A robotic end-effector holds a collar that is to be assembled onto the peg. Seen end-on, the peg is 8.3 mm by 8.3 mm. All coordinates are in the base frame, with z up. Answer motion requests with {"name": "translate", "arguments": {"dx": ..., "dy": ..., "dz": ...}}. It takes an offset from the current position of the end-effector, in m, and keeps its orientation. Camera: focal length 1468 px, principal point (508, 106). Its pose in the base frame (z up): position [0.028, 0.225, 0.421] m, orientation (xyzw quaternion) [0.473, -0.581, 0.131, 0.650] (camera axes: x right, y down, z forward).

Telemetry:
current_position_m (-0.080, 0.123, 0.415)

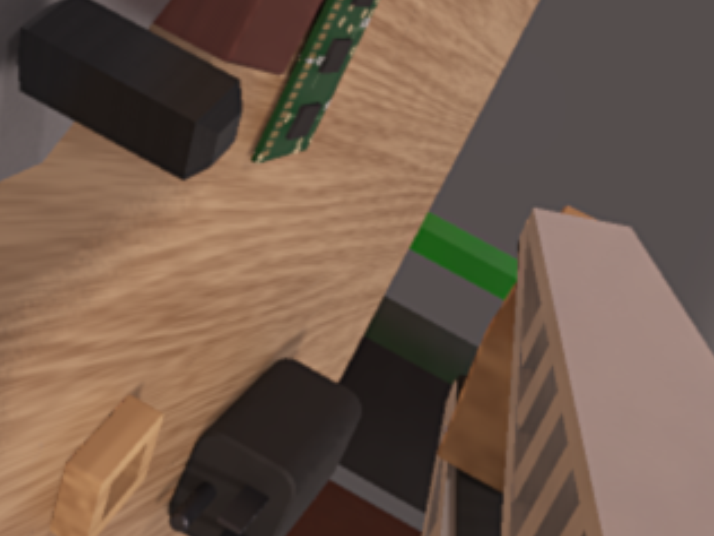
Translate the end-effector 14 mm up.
{"name": "translate", "arguments": {"dx": 0.000, "dy": 0.000, "dz": 0.014}}
